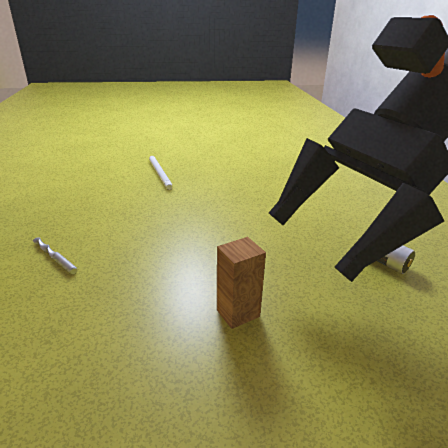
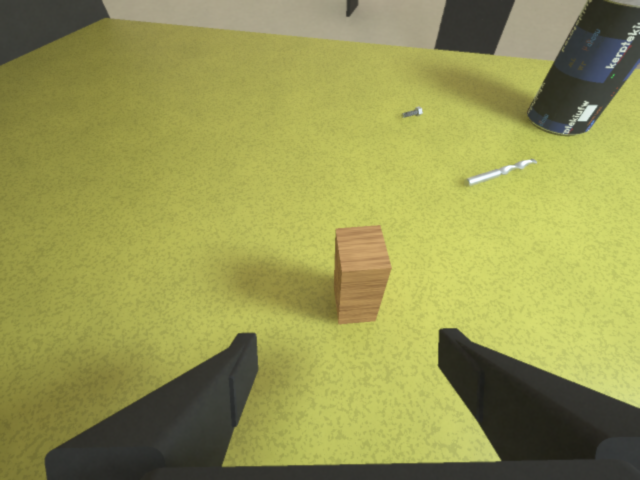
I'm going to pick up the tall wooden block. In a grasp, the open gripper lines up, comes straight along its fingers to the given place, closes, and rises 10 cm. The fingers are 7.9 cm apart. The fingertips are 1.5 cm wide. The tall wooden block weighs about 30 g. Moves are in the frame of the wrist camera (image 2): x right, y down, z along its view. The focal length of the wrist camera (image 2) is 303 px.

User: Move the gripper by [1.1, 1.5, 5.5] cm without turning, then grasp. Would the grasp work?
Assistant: No.

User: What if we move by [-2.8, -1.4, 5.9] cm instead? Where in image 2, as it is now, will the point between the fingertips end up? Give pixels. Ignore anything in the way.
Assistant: [294, 294]

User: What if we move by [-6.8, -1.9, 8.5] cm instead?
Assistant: [242, 280]

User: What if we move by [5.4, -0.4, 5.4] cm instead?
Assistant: [427, 311]

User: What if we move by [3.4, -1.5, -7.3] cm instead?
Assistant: [553, 407]

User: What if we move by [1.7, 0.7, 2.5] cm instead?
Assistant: [375, 346]

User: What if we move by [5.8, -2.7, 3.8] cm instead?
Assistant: [443, 277]
